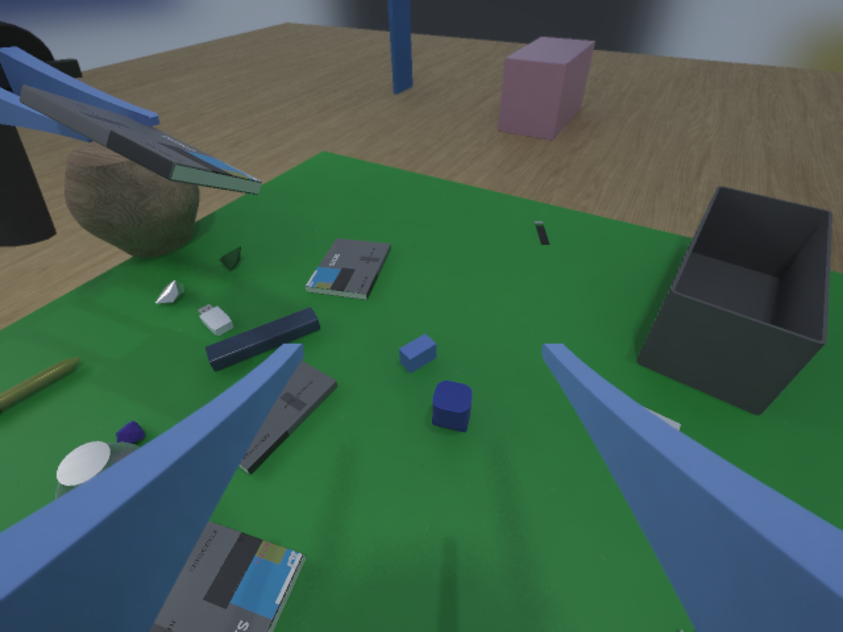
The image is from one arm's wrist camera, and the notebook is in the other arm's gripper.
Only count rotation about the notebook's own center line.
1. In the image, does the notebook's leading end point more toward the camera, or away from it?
Toward
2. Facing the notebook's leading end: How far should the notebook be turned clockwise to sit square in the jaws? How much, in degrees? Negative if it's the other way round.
-27
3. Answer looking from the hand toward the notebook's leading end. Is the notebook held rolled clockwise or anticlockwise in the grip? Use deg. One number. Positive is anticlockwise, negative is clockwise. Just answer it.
27
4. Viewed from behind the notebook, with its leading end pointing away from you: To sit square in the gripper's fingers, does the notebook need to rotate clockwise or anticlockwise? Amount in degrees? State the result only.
Clockwise, 27 degrees
